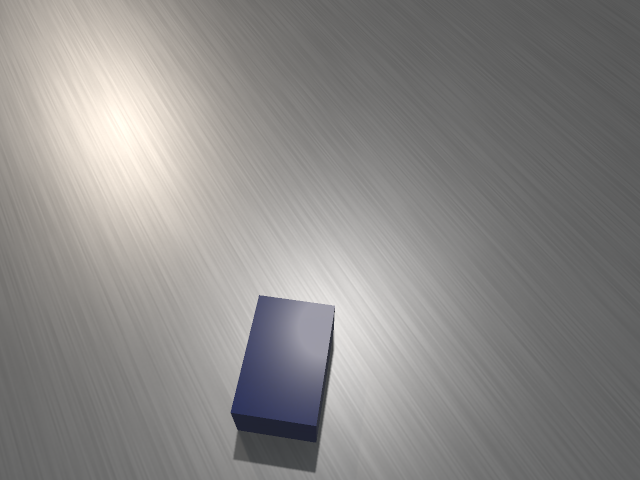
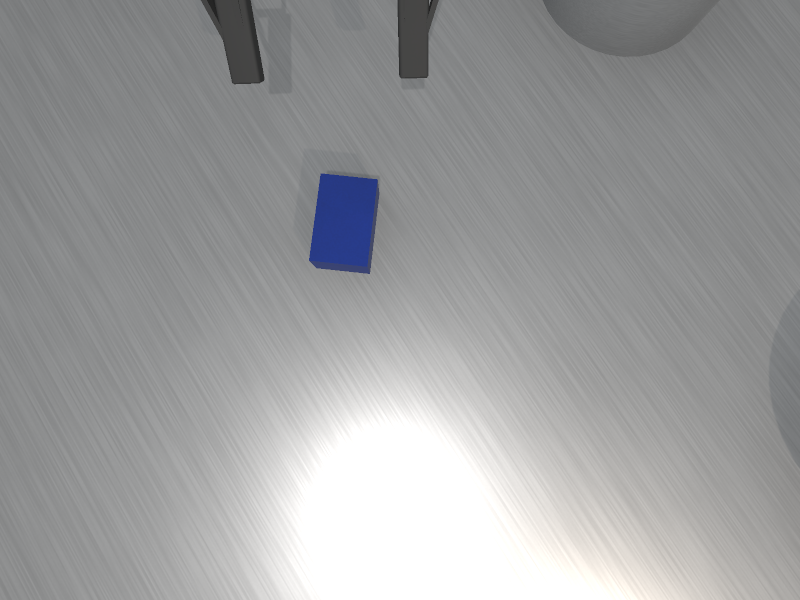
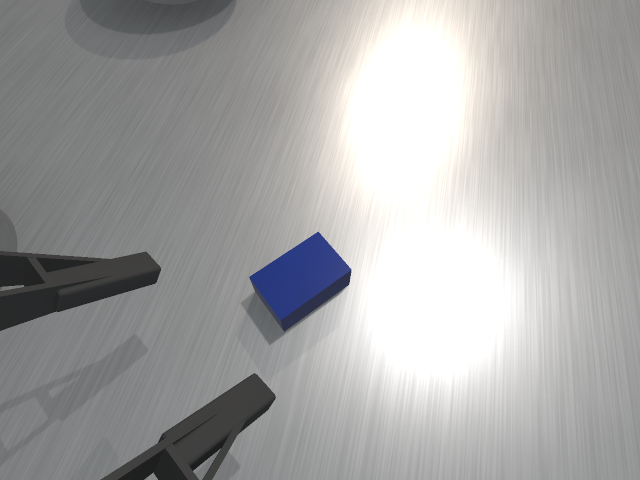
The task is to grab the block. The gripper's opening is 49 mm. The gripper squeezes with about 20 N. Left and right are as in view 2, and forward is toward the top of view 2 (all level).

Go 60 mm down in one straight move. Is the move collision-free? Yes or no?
No
